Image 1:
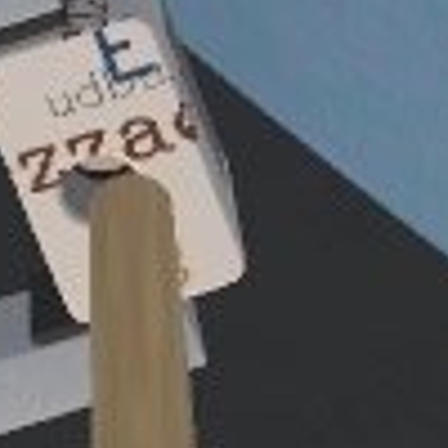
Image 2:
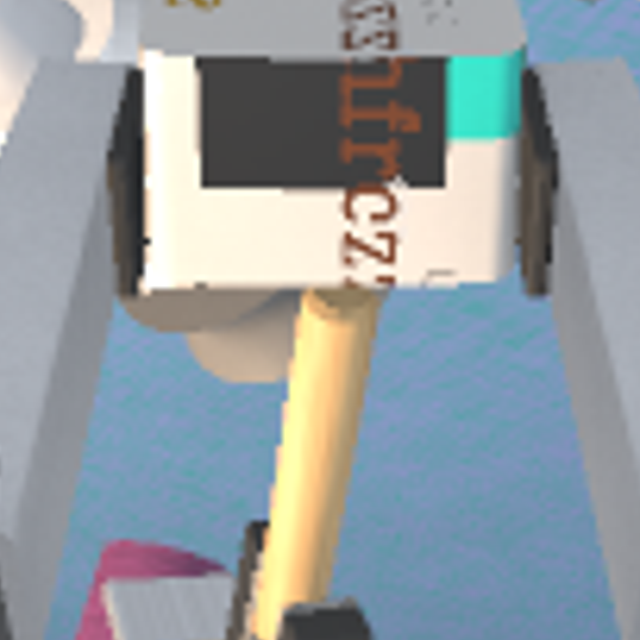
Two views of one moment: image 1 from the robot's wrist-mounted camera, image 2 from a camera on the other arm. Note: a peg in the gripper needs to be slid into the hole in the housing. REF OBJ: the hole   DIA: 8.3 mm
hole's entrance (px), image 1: (102, 191)
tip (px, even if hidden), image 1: (130, 202)
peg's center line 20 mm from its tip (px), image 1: (136, 312)
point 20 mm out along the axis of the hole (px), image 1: (102, 273)
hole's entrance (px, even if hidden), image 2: (319, 238)
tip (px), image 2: (342, 293)
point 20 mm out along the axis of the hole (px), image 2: (320, 379)
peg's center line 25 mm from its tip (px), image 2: (316, 454)
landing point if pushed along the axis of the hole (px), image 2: (342, 217)
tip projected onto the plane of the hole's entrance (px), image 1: (129, 162)
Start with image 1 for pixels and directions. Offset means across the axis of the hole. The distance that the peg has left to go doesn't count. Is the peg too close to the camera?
Yes.
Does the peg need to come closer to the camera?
No.
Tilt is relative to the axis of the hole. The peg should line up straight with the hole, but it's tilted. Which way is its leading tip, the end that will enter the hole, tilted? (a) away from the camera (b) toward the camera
b
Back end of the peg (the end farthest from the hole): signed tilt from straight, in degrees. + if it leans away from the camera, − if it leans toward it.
6°
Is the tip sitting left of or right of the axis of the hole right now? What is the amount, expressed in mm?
2.9 mm right
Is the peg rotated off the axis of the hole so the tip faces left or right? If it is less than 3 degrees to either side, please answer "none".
none
